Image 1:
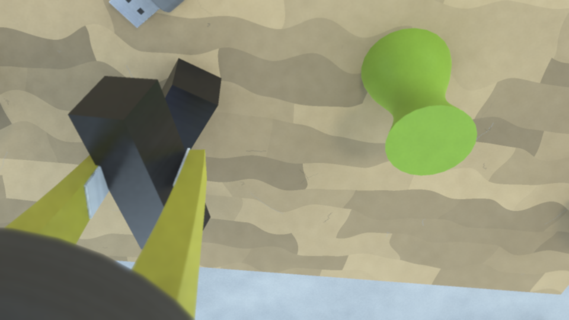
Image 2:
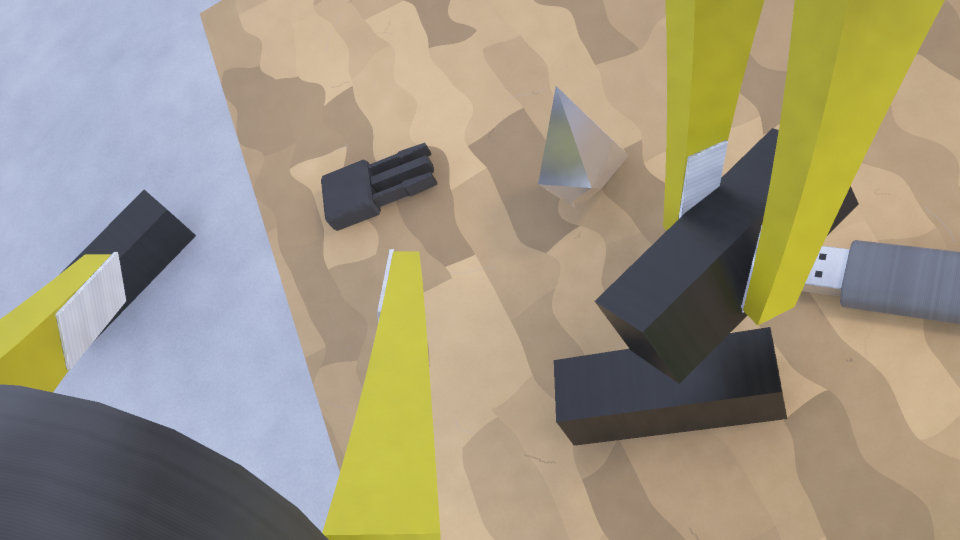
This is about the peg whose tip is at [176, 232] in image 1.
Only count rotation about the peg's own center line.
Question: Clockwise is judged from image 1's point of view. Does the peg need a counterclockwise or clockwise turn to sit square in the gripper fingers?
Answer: Counterclockwise

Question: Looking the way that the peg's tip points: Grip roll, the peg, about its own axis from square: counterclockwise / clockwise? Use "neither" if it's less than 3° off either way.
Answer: Clockwise

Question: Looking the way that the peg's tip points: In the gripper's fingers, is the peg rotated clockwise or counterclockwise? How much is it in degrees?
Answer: Clockwise, 21°
